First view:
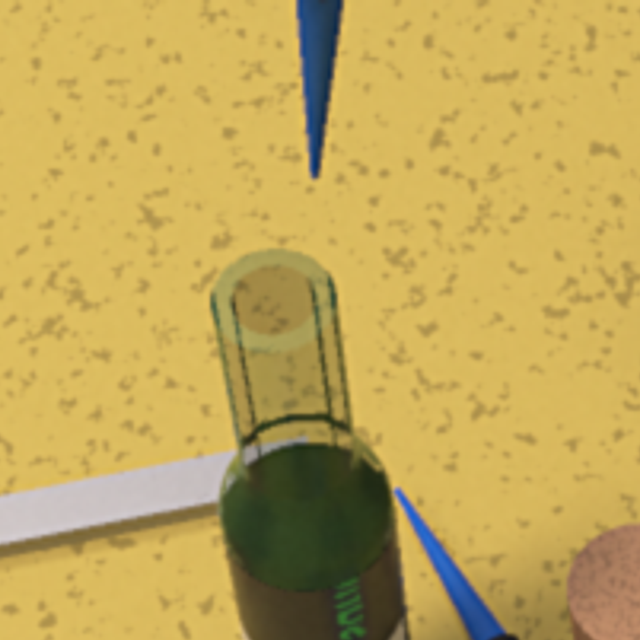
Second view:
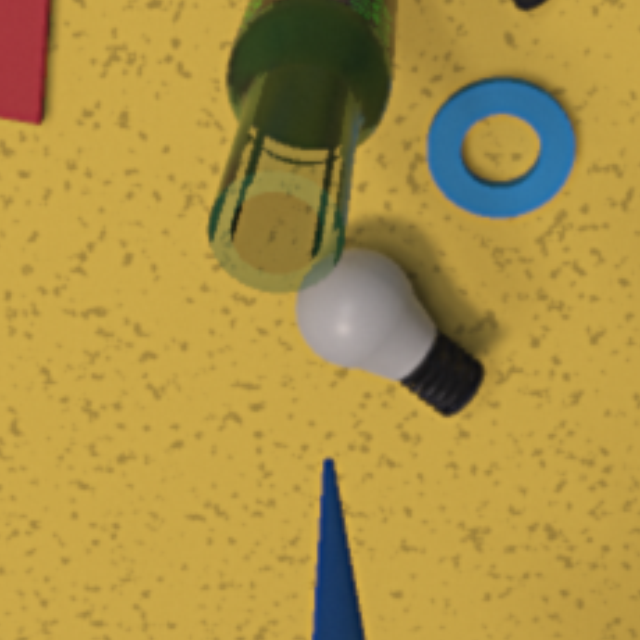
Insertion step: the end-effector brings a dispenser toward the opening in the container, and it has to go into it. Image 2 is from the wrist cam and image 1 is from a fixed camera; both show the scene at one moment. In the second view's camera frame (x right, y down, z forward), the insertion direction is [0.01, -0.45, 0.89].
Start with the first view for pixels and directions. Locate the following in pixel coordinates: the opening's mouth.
[273, 299]

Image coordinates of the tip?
[314, 175]

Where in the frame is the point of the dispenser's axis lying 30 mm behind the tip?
[319, 22]

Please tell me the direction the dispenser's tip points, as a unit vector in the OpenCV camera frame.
[-0.11, 0.45, 0.88]

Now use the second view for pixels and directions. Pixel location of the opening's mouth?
[276, 233]

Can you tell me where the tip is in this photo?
[328, 462]

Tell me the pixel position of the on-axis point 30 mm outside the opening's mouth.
[249, 358]

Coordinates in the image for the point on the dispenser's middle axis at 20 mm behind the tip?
[335, 591]

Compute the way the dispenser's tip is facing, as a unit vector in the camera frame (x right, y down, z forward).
[-0.09, -0.45, 0.89]

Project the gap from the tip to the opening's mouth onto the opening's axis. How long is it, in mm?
38.1 mm

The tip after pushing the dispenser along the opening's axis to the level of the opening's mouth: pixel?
[347, 287]

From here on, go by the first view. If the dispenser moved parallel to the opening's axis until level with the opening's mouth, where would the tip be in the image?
[337, 344]

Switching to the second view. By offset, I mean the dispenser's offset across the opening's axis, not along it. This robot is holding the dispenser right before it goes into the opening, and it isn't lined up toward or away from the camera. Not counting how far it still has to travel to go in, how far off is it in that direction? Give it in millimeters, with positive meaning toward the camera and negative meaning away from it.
-6.3 mm

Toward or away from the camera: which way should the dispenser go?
Toward the camera

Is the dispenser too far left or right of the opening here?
right

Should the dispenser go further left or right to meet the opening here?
left

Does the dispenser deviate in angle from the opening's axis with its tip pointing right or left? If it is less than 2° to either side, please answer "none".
left

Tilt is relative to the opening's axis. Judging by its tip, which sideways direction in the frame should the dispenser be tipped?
Right
